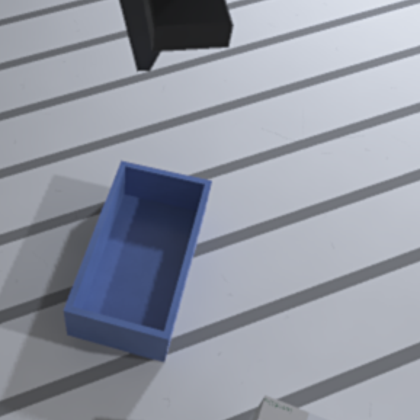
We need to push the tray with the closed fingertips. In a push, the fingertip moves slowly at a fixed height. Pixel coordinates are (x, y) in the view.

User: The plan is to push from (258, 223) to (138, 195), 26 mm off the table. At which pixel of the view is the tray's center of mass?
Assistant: (141, 259)

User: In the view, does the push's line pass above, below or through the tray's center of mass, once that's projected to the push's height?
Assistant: Above it

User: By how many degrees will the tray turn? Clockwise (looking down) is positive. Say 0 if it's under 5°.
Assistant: -36
